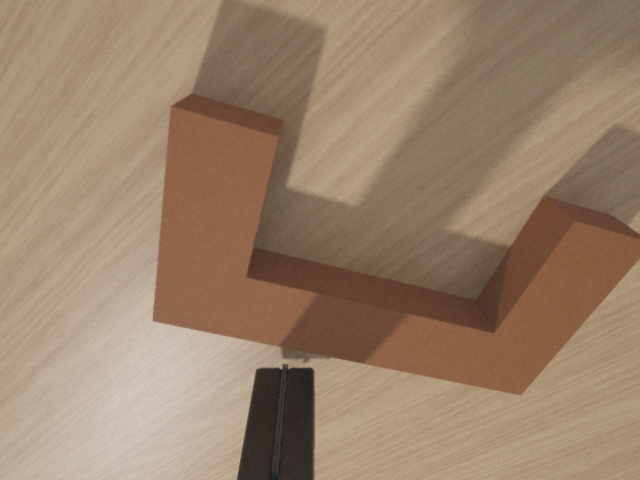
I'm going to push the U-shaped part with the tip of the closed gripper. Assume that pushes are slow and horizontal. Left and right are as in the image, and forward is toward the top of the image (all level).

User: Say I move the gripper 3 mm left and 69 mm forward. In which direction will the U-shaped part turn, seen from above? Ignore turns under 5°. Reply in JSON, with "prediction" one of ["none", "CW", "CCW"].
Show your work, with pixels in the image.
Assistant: The push goes from (286, 383) to (258, 166).
In the image, it goes mostly up.
The center of mass is at (373, 287).
The push's line passes left of the center of mass.
Pushing up, left of the center of mass, turns it clockwise.
Answer: {"prediction": "CW"}
